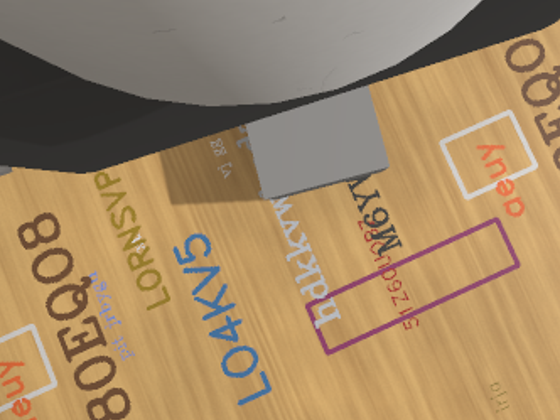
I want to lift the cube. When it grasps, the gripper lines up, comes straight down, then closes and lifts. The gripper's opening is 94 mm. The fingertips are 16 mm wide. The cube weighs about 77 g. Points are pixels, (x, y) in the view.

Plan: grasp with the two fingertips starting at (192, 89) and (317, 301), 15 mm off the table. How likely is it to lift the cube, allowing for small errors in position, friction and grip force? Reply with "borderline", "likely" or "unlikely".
unlikely
